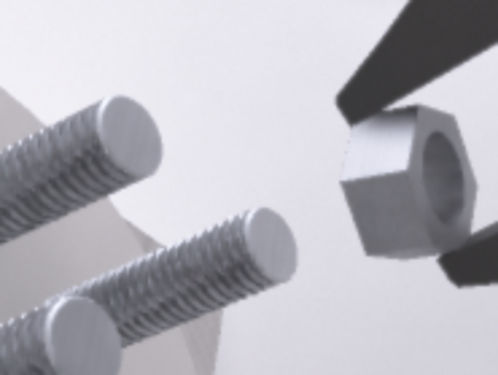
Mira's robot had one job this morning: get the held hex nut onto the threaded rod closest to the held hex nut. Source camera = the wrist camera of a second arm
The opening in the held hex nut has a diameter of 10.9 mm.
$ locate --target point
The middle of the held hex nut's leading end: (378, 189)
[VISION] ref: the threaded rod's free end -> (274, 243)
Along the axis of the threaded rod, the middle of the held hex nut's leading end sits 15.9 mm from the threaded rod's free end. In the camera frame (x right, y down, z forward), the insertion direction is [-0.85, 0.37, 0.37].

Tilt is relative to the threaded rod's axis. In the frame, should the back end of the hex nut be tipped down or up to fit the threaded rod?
up
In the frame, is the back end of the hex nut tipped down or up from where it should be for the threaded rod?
down
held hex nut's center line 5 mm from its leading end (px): (416, 183)
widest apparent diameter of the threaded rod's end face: 79 px
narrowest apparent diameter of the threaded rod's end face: 45 px
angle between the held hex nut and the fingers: 19.3°
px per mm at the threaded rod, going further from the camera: 4.7
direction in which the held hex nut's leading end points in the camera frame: [-0.92, 0.17, 0.36]
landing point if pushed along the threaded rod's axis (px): (271, 235)
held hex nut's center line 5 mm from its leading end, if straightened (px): (413, 174)
